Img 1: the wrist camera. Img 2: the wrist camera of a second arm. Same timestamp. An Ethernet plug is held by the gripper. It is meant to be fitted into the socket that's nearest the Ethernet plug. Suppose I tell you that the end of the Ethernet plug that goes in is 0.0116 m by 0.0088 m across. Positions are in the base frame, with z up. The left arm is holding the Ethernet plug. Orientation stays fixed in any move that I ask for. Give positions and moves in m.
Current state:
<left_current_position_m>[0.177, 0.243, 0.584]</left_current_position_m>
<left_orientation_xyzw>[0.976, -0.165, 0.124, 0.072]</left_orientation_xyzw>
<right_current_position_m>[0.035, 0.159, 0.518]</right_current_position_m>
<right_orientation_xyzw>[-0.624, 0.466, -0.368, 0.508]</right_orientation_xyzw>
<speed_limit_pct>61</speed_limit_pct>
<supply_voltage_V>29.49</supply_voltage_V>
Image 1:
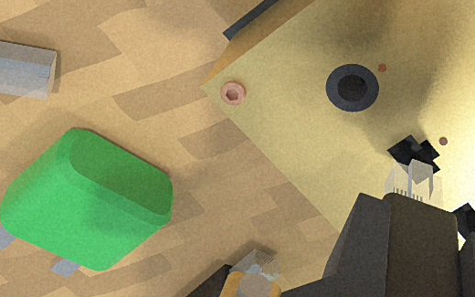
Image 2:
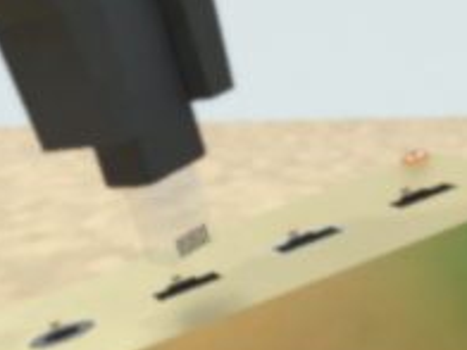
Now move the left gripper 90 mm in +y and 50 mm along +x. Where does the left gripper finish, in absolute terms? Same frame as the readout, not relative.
[0.227, 0.333, 0.584]
